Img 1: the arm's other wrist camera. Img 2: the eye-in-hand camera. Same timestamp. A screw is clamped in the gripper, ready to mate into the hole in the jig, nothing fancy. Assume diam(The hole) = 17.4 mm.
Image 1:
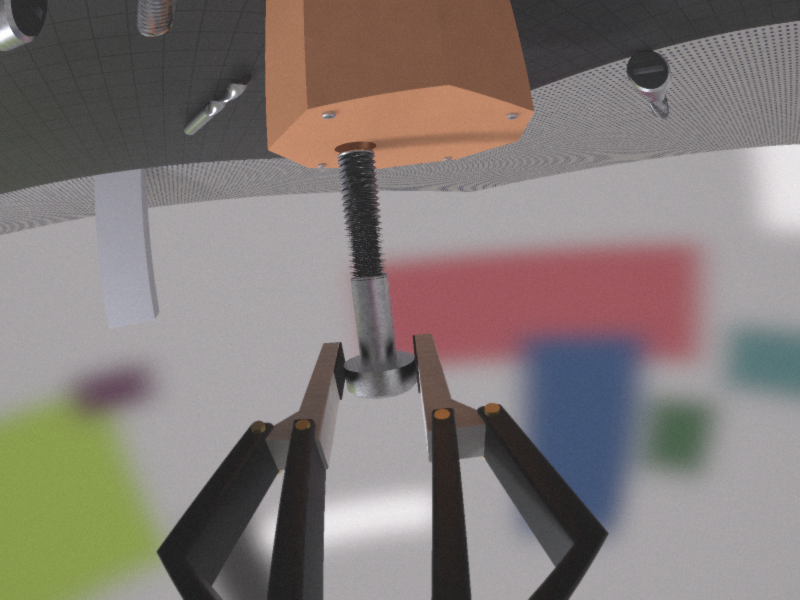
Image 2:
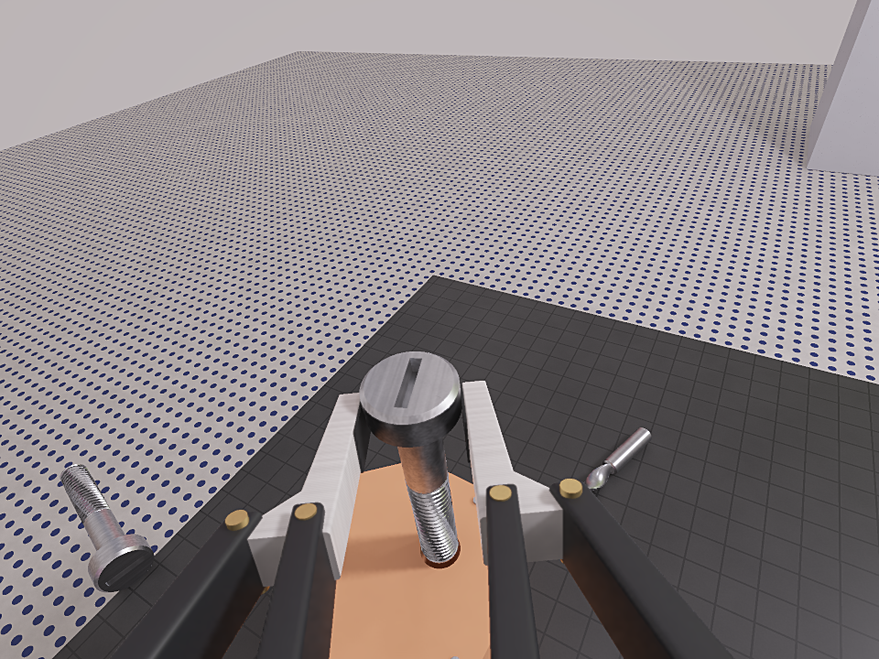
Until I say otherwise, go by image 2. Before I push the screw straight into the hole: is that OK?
Yes. It's lined up and straight, so push it straight in.
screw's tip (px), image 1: (355, 153)
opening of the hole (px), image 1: (355, 147)
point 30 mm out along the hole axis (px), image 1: (362, 218)
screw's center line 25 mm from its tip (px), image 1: (361, 212)
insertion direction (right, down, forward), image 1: [-0.10, -0.99, -0.14]
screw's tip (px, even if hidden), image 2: (439, 545)
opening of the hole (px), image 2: (440, 548)
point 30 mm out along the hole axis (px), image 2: (433, 510)
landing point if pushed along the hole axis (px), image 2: (440, 548)
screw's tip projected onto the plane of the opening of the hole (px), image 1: (355, 147)
